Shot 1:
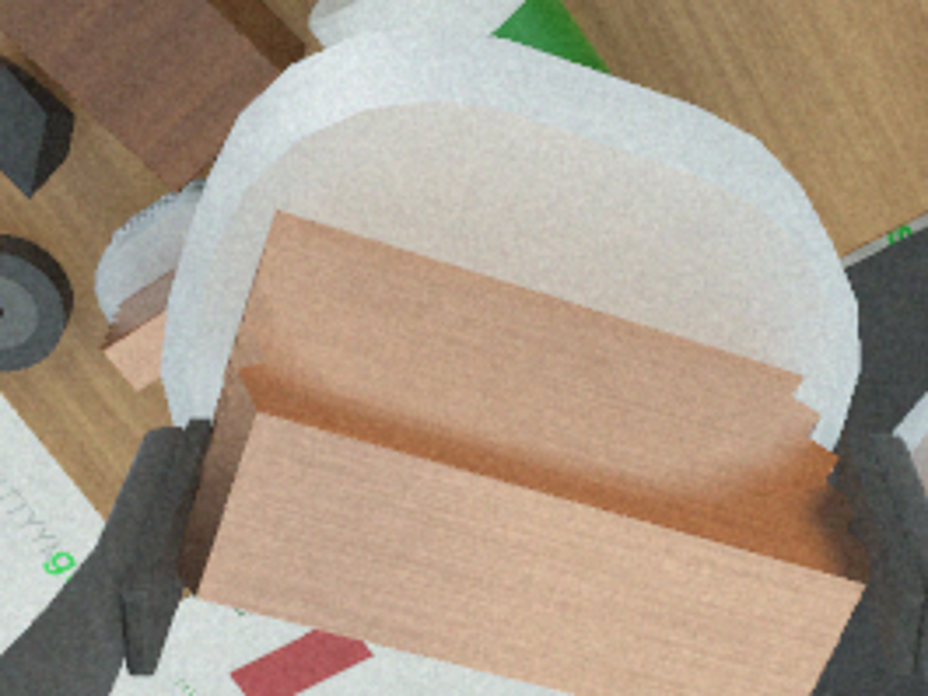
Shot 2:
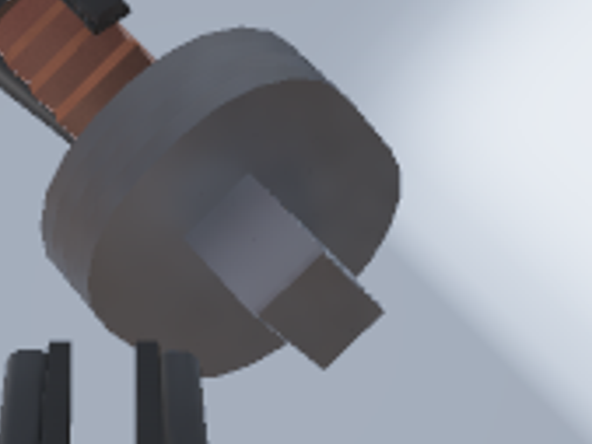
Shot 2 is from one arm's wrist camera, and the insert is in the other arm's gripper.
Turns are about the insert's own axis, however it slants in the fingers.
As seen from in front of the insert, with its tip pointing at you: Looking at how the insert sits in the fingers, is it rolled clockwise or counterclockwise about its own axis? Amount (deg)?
counterclockwise, 19.2°
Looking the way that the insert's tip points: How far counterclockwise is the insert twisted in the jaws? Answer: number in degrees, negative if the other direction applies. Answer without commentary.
-19.2
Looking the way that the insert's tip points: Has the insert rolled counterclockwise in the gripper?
no
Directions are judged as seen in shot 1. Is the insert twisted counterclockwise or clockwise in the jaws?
clockwise
